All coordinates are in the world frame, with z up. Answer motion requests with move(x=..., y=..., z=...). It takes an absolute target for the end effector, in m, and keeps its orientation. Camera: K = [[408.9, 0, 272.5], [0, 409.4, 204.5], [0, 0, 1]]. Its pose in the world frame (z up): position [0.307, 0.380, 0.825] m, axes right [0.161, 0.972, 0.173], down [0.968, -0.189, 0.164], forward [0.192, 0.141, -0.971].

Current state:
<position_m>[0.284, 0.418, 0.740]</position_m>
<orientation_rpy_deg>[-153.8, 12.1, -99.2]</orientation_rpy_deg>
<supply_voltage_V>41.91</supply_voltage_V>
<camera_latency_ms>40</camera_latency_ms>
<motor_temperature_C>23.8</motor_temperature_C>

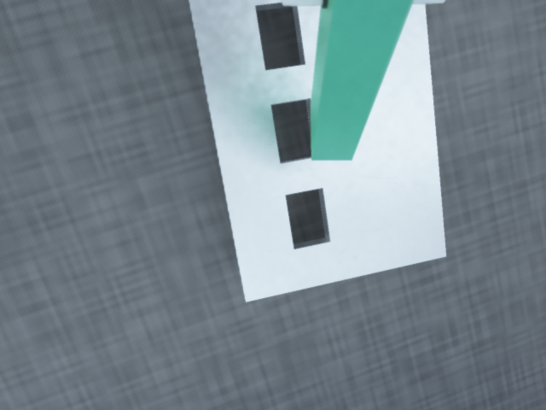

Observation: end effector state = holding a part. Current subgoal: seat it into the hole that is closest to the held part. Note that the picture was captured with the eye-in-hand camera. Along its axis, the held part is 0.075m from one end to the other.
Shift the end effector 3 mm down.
move(x=0.284, y=0.418, z=0.737)
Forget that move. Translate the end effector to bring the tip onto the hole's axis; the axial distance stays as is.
move(x=0.283, y=0.412, z=0.740)
